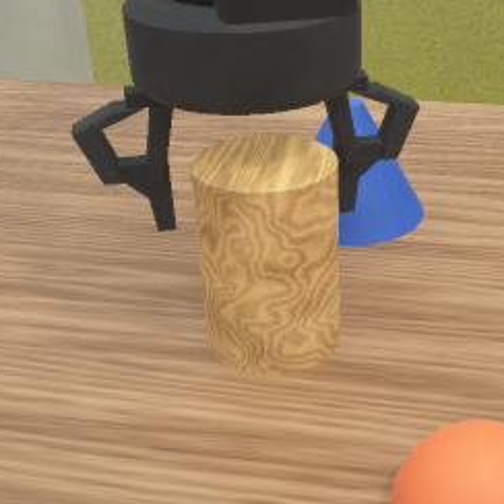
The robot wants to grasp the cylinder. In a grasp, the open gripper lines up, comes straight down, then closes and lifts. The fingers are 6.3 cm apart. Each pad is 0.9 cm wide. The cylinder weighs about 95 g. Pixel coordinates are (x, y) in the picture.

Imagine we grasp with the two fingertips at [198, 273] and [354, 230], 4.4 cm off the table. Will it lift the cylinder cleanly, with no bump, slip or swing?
Yes
